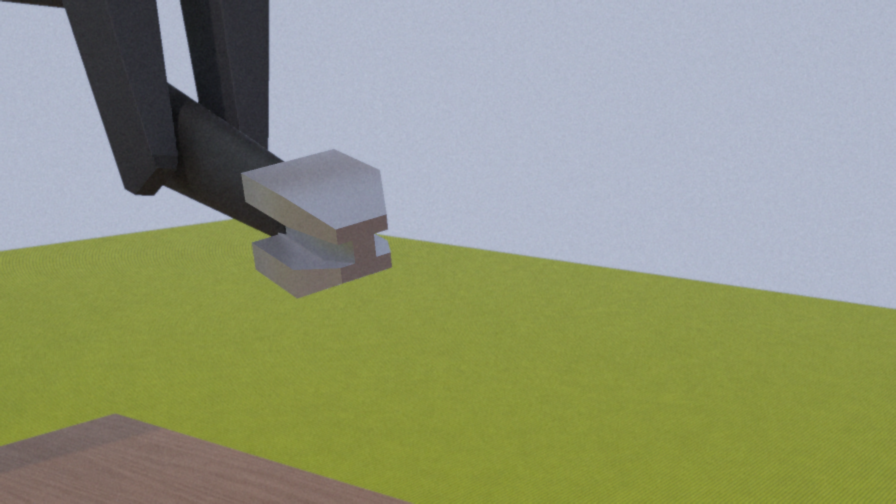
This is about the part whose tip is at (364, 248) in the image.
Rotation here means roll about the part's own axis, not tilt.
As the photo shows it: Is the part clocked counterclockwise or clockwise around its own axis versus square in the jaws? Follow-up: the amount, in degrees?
Counterclockwise, 17°
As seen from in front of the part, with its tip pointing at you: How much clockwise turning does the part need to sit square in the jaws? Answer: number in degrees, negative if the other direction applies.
17
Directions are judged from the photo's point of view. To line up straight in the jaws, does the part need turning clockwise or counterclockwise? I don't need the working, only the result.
Clockwise
